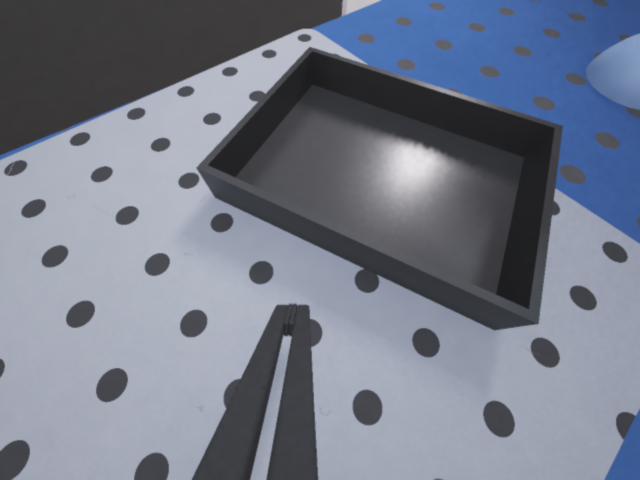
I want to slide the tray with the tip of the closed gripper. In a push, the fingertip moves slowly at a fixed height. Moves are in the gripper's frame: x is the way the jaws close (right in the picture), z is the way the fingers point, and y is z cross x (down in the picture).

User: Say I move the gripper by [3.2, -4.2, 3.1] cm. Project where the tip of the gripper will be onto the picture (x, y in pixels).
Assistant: [360, 206]

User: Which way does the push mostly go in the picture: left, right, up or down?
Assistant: up

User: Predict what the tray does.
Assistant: It slides along with almost no turn.

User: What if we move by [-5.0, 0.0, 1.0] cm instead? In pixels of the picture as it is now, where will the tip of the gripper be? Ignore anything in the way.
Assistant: [187, 298]

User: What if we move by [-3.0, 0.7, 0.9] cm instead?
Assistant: [230, 313]
